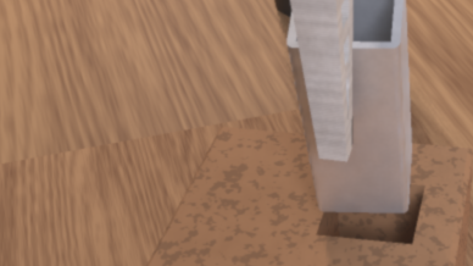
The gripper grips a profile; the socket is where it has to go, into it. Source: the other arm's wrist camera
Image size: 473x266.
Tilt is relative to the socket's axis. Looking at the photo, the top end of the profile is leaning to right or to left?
left

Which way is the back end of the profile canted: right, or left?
It's canted left.

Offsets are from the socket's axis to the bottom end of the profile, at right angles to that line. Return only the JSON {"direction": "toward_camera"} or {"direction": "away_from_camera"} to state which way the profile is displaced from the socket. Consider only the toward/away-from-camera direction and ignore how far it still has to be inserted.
{"direction": "away_from_camera"}

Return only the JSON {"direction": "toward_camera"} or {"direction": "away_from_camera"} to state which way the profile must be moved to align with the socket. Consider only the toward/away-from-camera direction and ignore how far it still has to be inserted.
{"direction": "toward_camera"}

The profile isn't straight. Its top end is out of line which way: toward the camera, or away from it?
toward

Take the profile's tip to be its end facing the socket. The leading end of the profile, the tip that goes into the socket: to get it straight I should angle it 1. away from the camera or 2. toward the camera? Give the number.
2

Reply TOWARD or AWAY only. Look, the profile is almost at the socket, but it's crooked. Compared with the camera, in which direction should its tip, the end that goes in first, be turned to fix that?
TOWARD

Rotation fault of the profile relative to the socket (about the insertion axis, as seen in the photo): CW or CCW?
CCW

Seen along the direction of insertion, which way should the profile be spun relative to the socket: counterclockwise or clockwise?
It should be spun clockwise.

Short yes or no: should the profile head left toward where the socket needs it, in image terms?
No

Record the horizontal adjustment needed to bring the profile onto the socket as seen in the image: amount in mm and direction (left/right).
1 mm right

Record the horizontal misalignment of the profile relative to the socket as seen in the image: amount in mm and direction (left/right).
1 mm left

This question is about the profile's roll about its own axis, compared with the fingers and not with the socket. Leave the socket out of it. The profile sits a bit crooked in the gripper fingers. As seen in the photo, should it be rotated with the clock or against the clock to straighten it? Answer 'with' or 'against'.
with

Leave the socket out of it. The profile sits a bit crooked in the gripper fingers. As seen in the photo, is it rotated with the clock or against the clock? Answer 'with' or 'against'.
against

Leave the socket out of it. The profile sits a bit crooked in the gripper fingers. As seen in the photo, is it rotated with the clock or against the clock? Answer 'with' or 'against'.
against
